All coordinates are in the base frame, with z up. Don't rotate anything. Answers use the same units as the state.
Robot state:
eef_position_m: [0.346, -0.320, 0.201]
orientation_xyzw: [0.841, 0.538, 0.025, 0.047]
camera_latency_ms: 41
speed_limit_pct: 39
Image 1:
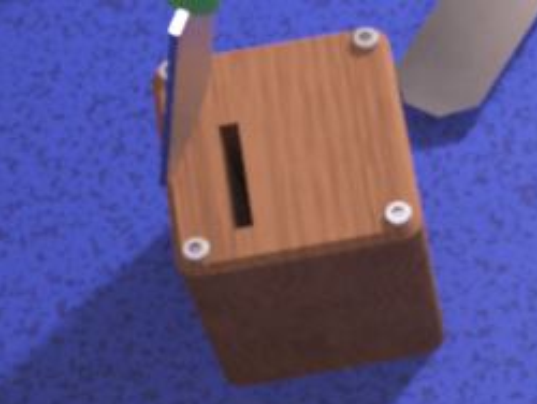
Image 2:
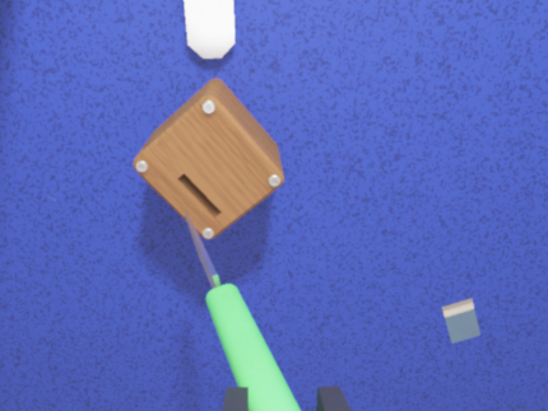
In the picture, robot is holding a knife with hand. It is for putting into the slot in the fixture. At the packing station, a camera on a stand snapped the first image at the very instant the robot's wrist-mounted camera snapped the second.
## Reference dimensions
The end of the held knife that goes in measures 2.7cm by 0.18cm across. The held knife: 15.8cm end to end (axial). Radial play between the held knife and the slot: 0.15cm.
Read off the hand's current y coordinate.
-0.320
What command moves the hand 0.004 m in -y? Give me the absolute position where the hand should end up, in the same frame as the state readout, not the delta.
[0.346, -0.324, 0.201]
